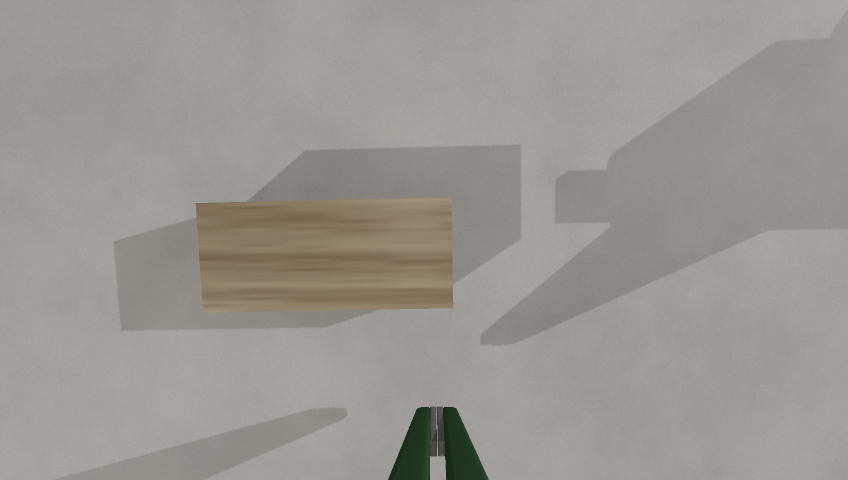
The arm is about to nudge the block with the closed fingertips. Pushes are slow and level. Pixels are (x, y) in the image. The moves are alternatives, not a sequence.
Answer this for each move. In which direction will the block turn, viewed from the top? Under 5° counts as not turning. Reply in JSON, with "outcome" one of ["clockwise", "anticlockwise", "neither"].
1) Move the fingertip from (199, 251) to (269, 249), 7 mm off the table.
{"outcome": "neither"}
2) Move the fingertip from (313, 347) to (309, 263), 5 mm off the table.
{"outcome": "clockwise"}
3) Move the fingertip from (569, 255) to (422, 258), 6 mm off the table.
{"outcome": "neither"}
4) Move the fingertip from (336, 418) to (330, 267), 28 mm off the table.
{"outcome": "neither"}
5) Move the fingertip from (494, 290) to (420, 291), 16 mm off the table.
{"outcome": "clockwise"}
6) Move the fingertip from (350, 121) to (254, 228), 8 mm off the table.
{"outcome": "anticlockwise"}
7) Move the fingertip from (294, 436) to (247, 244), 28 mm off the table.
{"outcome": "clockwise"}
